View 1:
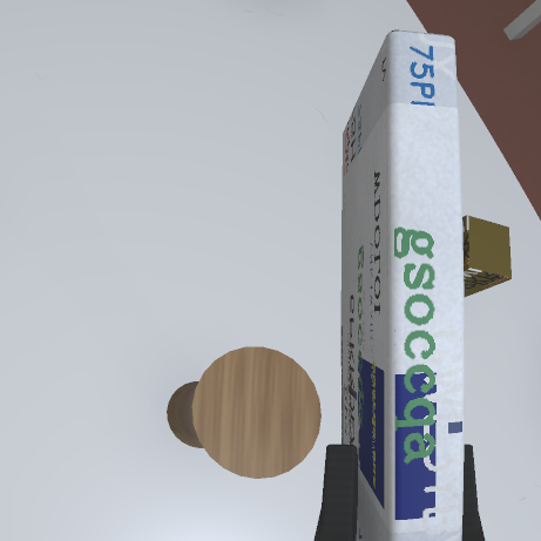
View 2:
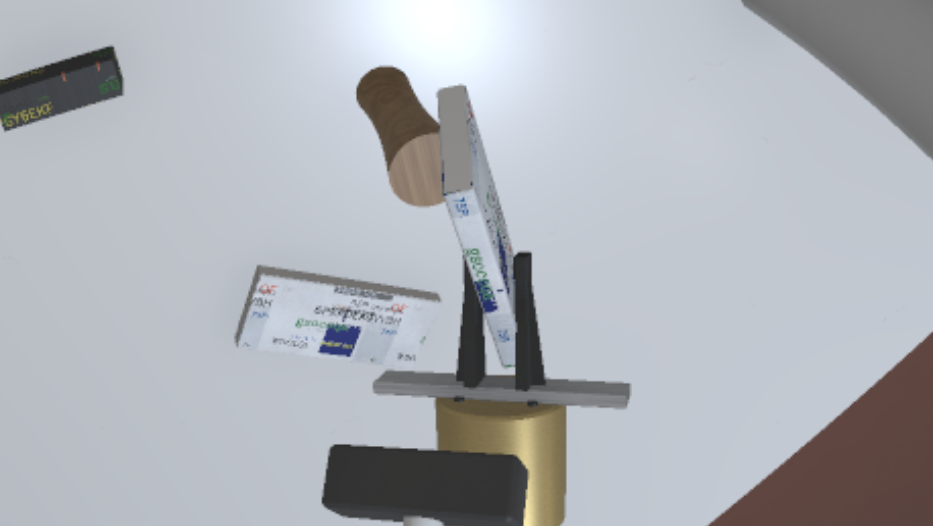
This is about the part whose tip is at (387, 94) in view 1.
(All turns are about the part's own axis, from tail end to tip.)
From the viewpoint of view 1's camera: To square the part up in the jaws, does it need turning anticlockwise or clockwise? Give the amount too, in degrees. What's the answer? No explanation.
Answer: anticlockwise, 12.5 deg
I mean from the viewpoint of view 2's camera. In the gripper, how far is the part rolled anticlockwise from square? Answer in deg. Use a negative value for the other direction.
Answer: 12.5
